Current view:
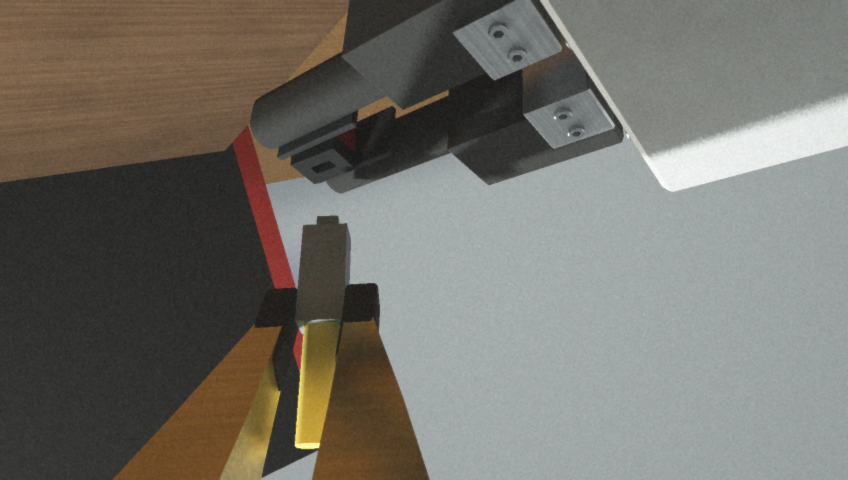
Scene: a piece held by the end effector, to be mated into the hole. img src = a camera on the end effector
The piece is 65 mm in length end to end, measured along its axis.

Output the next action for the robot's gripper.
Turn the piece 26° counterclockwise, as seen from its back end. Move the piece 2.0 mm left and 7.4 mm towards the camera. Then guide it straight in.
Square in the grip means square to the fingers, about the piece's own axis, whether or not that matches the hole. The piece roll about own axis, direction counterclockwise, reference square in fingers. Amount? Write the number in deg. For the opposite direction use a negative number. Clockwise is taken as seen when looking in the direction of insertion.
0
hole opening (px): (323, 167)
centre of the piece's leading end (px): (328, 218)
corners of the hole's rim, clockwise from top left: (310, 167), (329, 160), (336, 166), (317, 173)
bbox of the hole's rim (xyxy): [310, 160, 336, 173]
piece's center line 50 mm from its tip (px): (318, 385)
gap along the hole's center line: 13.0 mm
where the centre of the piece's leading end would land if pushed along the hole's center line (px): (329, 181)
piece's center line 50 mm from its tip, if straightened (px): (323, 386)
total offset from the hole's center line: 7.7 mm
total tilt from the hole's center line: 2°
